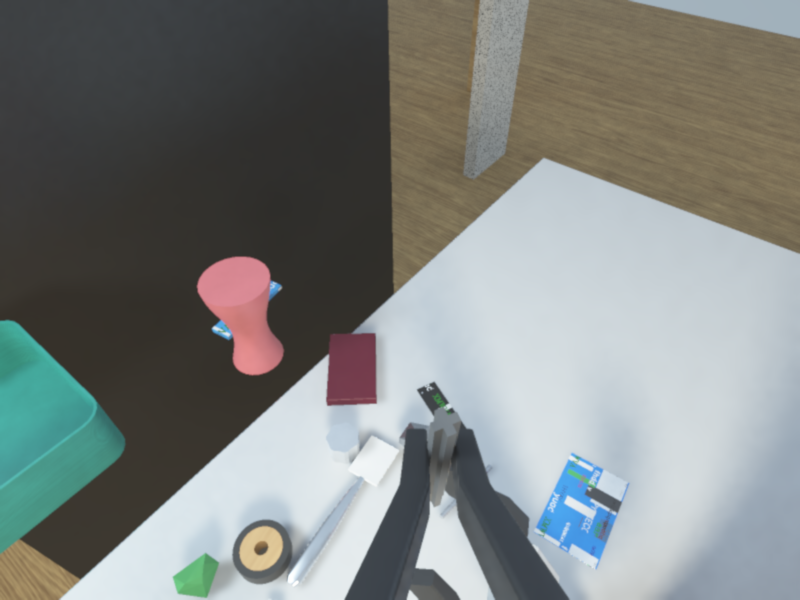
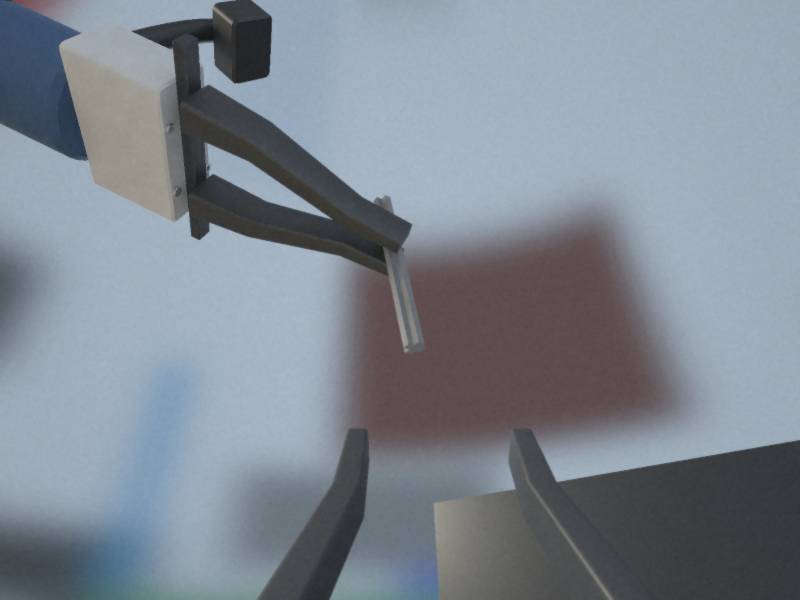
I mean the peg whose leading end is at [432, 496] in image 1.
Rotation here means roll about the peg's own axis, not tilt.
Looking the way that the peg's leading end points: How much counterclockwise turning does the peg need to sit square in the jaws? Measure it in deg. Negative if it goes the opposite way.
-23

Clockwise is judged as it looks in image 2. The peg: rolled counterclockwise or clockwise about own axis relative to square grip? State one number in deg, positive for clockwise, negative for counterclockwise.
23

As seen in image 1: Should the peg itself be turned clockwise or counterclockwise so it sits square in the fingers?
Clockwise
